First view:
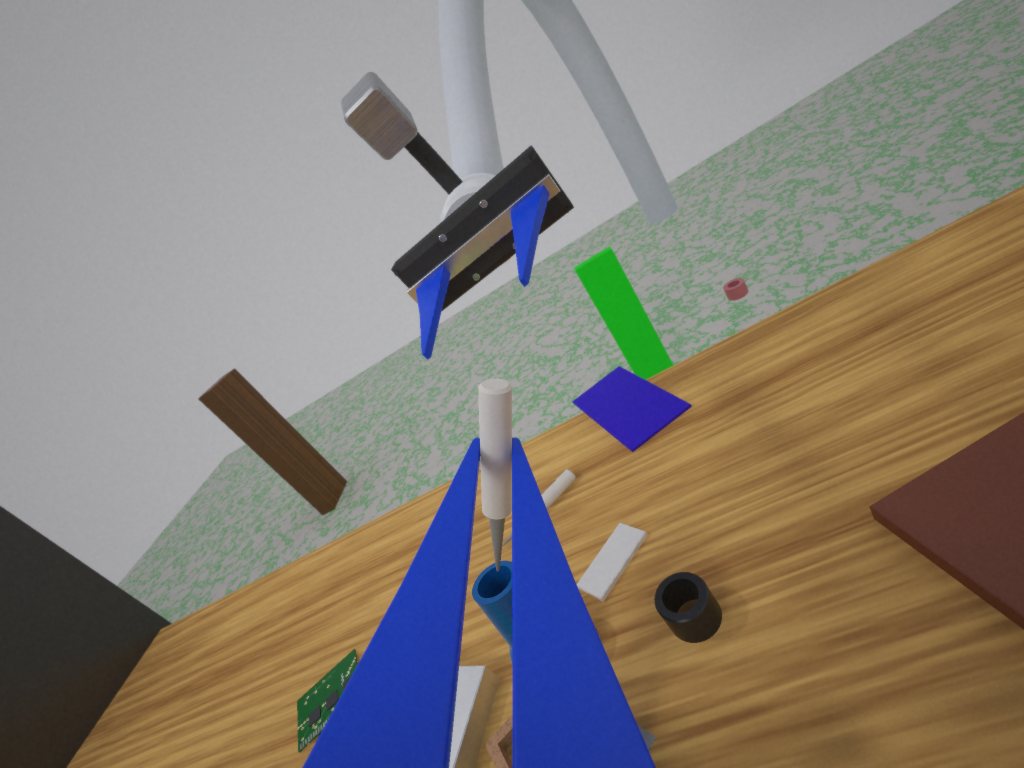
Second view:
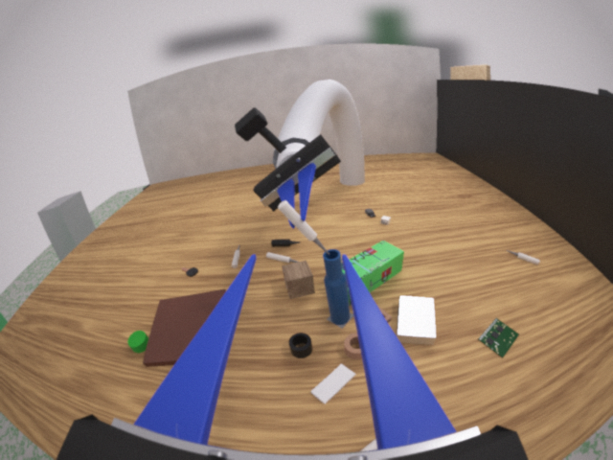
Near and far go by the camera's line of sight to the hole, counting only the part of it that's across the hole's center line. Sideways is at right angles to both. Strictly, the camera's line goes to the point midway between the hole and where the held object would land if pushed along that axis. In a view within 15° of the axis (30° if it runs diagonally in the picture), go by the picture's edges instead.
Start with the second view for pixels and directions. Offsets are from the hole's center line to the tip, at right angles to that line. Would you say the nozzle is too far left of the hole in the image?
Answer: Yes
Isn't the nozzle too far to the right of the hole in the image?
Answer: No
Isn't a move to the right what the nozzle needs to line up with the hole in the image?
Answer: Yes
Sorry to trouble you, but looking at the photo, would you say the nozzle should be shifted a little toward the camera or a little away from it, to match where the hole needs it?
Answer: away
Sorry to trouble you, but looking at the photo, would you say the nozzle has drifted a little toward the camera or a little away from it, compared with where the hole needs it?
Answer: toward
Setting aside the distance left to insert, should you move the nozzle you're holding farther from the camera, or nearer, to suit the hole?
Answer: Farther
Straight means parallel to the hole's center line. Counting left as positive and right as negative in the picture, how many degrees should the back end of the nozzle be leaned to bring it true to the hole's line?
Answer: -28.3°
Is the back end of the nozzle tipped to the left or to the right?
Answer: left
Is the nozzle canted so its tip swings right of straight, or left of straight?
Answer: Right
